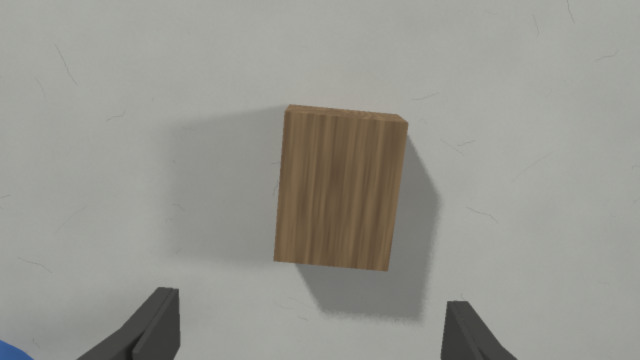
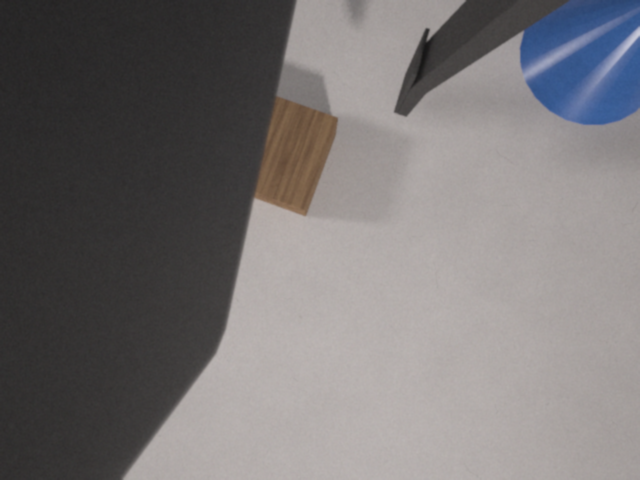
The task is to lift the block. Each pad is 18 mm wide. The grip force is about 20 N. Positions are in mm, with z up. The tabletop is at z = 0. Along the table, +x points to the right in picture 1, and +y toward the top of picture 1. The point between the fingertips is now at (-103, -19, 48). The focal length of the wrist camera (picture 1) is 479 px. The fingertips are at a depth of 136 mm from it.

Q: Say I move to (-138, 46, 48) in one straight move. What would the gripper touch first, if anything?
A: Nothing

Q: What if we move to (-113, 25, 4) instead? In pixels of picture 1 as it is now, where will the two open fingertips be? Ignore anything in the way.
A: (178, 139) and (392, 149)

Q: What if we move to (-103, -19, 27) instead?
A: (198, 284) and (428, 294)

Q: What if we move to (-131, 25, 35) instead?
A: (83, 158) and (342, 170)

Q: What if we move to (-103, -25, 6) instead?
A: (213, 273) and (415, 282)
